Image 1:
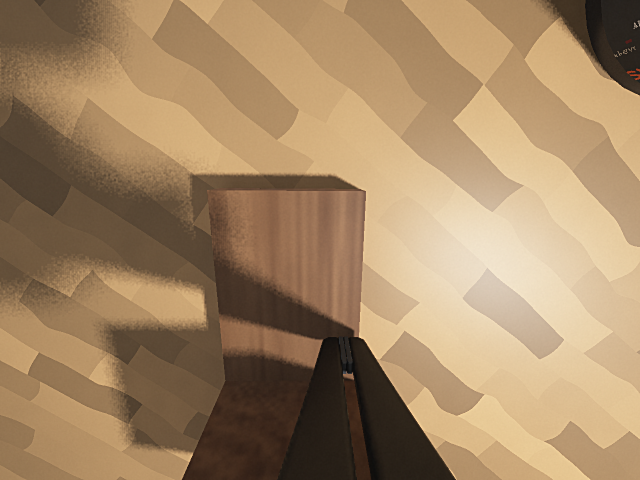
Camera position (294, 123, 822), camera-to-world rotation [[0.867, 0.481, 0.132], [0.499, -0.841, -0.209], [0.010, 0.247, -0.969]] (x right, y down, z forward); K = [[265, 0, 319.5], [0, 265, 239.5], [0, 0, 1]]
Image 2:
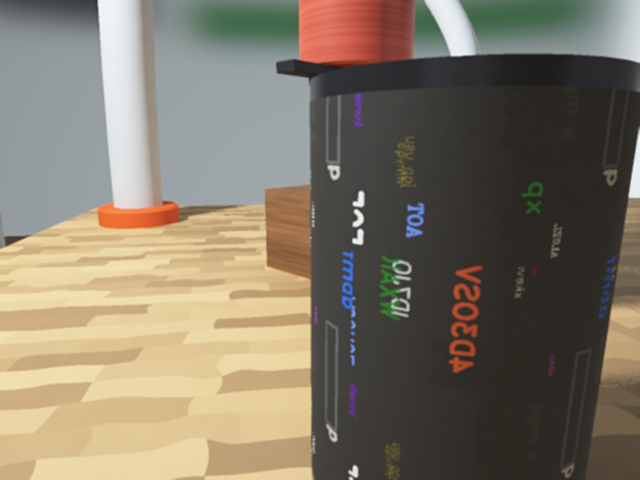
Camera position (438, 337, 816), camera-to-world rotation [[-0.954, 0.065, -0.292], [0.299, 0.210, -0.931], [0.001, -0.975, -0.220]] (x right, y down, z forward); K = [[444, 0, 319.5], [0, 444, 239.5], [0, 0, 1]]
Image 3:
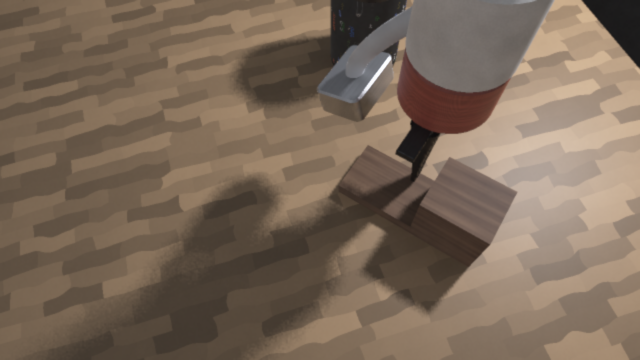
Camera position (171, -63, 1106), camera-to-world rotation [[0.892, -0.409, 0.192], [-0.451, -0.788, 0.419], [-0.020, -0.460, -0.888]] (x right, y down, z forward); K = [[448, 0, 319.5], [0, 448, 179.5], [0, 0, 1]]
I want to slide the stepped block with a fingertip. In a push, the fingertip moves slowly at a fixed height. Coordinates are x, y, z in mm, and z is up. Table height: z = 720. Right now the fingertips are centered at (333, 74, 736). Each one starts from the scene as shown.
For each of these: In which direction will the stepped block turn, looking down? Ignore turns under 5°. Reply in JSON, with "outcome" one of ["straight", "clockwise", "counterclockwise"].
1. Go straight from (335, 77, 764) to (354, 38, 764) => {"outcome": "clockwise"}
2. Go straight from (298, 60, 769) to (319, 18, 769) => {"outcome": "counterclockwise"}
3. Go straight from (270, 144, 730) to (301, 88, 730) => {"outcome": "straight"}
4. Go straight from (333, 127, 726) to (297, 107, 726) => {"outcome": "counterclockwise"}
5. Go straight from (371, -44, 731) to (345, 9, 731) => {"outcome": "straight"}
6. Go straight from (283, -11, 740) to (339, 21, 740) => {"outcome": "counterclockwise"}
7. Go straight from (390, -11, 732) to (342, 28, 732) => {"outcome": "straight"}
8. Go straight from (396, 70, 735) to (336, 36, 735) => {"outcome": "straight"}
